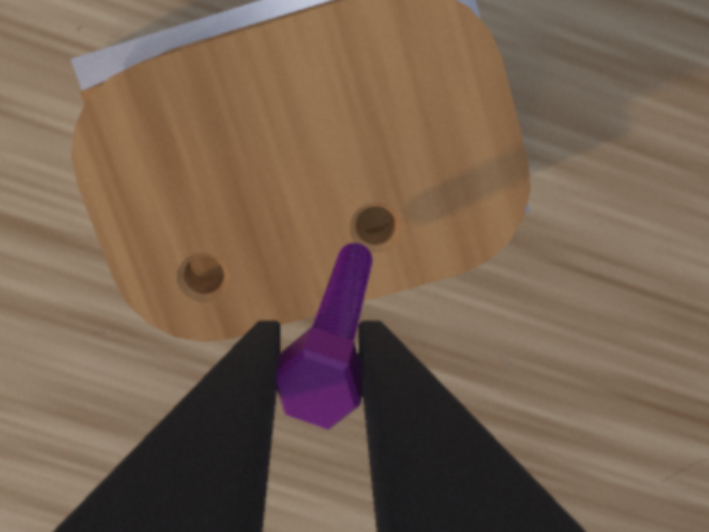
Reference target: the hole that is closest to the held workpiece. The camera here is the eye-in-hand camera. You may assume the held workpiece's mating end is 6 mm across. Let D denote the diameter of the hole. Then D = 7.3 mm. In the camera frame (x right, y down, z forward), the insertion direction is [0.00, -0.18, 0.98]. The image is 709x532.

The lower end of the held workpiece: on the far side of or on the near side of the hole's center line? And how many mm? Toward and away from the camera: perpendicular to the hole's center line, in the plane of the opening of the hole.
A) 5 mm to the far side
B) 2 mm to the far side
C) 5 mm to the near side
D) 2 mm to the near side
B

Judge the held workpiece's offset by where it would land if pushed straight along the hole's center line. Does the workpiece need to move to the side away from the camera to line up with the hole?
No

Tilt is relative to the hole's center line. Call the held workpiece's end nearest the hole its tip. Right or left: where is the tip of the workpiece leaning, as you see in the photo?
right

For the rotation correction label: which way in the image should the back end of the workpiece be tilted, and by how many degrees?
Right, 11°

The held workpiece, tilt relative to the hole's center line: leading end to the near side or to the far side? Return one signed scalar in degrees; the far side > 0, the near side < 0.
-1

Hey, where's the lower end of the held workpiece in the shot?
(355, 258)

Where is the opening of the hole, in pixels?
(376, 227)

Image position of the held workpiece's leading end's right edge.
(372, 256)

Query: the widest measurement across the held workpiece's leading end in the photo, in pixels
35 px

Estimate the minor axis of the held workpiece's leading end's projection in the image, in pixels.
31 px

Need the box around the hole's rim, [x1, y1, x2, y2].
[355, 208, 396, 247]

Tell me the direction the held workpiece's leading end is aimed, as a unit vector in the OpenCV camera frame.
[0.18, -0.23, 0.96]

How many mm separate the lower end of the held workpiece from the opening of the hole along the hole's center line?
8 mm

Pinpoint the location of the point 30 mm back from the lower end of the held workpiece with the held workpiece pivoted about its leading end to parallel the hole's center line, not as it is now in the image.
(368, 356)

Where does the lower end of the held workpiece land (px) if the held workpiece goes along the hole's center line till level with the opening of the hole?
(353, 240)
